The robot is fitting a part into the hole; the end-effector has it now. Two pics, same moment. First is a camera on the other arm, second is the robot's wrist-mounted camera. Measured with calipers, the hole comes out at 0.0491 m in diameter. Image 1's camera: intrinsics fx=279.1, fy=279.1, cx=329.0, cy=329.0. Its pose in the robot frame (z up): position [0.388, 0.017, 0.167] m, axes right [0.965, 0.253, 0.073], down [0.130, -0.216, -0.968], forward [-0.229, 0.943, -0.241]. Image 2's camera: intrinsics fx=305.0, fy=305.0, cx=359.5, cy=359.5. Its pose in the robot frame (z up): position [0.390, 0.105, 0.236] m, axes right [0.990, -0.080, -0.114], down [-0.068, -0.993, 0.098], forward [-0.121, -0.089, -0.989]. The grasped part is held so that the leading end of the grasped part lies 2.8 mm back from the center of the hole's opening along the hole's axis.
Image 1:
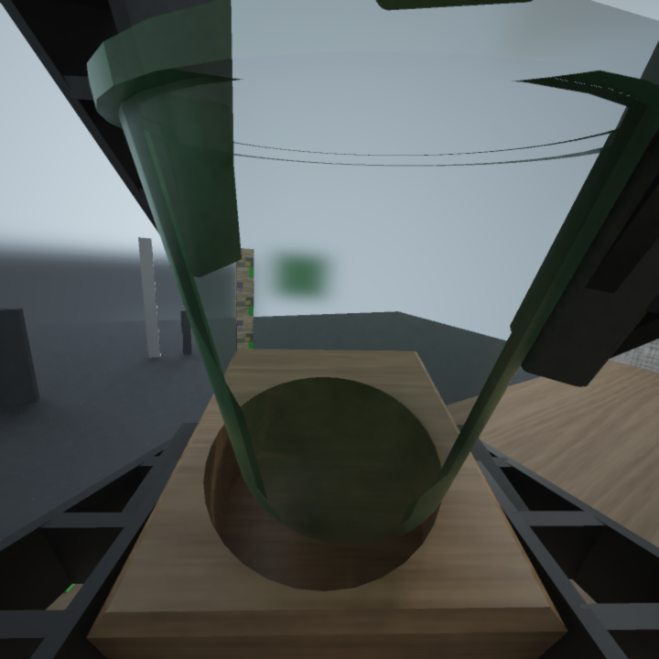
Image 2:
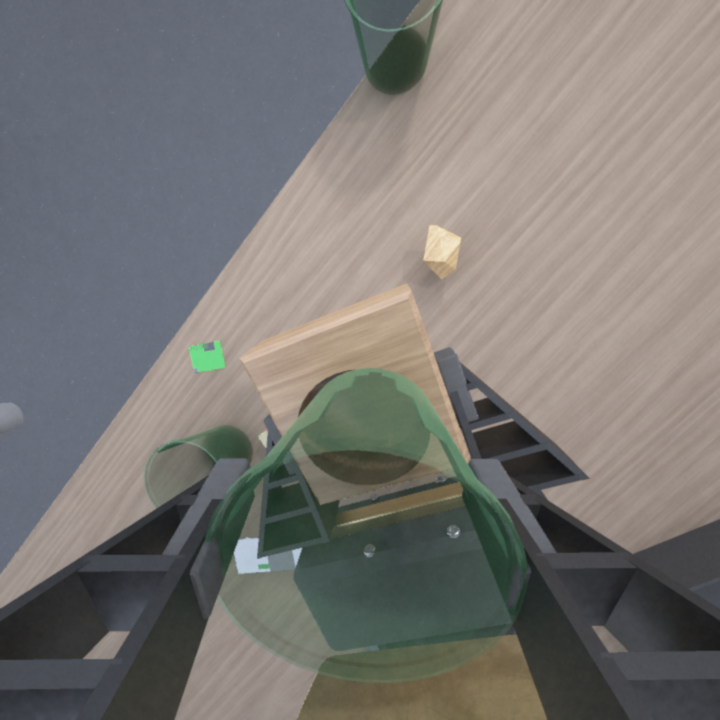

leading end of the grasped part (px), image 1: (344, 429)
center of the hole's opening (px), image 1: (324, 446)
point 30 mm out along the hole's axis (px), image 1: (327, 323)
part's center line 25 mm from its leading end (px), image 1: (352, 328)
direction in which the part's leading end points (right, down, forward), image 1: [-0.03, 0.89, 0.45]
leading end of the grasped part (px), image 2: (371, 427)
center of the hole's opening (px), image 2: (362, 431)
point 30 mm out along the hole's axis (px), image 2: (355, 492)
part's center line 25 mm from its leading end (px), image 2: (367, 474)
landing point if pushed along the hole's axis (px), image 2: (371, 423)
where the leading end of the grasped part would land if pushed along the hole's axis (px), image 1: (343, 438)
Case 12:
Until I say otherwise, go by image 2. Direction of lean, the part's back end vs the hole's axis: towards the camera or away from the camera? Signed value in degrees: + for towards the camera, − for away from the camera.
1
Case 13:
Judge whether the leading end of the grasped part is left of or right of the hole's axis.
right
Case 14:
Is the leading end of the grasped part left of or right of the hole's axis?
right
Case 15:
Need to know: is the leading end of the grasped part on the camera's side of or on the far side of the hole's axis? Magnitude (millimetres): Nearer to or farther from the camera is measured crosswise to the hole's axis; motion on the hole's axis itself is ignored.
4 mm to the camera's side
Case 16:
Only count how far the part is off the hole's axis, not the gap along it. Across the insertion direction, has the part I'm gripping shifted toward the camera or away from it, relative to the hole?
It has shifted toward the camera.
